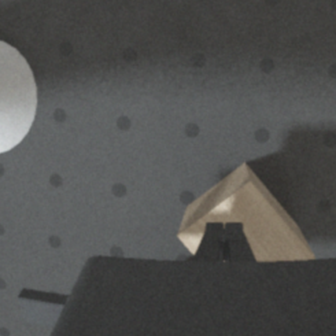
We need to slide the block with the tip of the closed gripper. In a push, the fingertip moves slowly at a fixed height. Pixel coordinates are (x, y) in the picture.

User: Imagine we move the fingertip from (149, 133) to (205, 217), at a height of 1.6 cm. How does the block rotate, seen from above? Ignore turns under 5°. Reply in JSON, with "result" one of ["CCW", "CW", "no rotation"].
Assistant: {"result": "CCW"}
